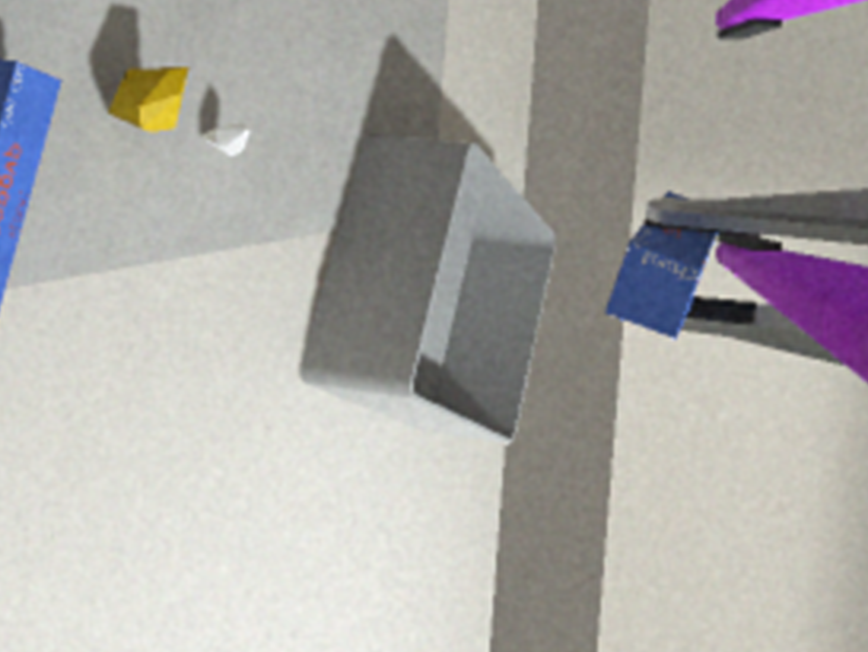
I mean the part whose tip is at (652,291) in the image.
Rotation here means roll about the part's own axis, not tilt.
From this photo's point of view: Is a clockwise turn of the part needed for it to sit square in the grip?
No
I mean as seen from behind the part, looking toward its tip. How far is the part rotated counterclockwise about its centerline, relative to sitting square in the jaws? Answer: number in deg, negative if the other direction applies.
15
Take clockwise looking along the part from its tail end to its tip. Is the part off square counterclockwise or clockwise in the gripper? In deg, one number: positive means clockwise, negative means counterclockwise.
-15
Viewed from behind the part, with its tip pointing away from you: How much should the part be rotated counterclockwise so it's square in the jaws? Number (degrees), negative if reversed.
-15
